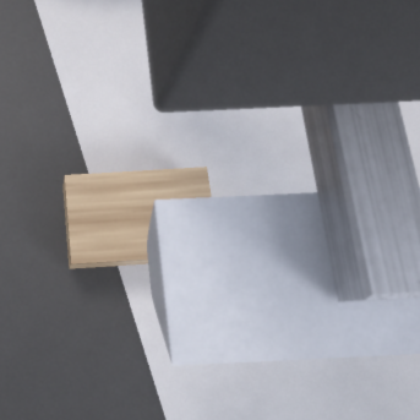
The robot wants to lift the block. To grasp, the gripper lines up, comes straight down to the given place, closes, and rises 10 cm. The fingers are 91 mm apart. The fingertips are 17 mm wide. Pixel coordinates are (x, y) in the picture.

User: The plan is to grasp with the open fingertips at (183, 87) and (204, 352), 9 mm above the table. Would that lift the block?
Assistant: Yes.
